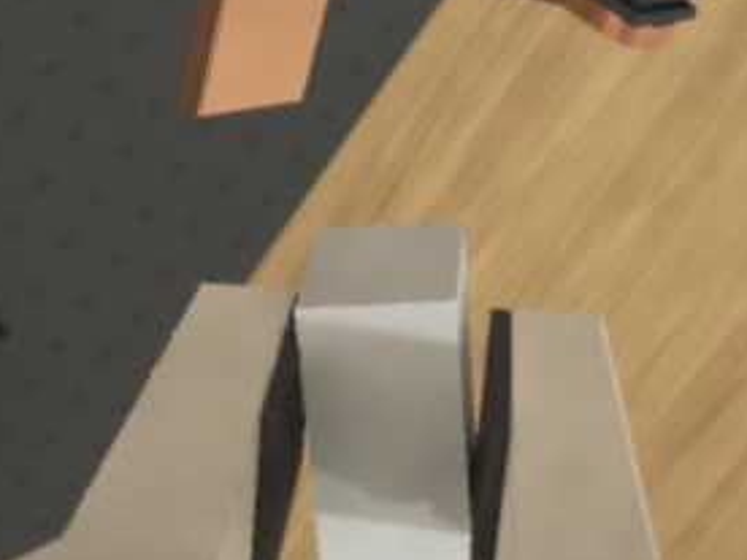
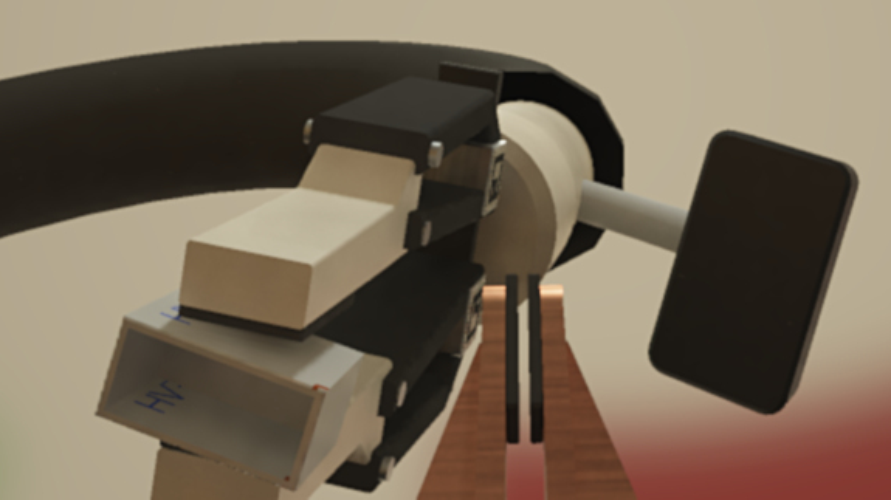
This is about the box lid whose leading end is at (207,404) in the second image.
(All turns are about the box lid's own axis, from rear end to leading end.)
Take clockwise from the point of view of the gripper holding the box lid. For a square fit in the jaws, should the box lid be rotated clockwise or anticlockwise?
Clockwise
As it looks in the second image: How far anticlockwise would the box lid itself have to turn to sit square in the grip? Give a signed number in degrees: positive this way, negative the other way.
9
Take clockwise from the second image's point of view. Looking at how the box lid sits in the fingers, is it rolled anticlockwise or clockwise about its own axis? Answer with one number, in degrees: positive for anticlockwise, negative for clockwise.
-9
